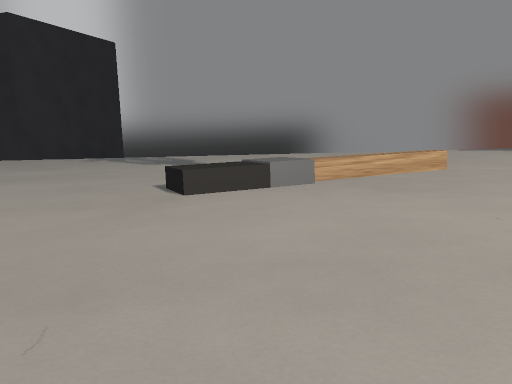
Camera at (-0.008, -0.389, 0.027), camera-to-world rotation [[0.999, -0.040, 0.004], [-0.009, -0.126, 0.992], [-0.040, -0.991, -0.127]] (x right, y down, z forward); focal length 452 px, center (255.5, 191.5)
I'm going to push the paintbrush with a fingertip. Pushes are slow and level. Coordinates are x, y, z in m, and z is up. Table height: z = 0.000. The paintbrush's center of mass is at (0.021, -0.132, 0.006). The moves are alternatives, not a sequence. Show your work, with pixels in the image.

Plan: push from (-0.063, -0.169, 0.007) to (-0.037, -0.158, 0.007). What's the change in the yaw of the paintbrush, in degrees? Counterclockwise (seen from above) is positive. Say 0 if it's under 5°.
Center of mass: (304, 169)
Path: (140, 180) to (196, 176)
The line of the push goes through the center of mass.
That leaves almost no lever to turn it.
Answer: 0

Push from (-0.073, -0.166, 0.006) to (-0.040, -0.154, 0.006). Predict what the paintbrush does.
Center of mass: (304, 169)
Path: (122, 182) to (192, 177)
Looking along the push, its line passes 0.001 m right of the center of mass.
That leaves almost no lever to turn it.
Answer: It slides along with almost no turn.
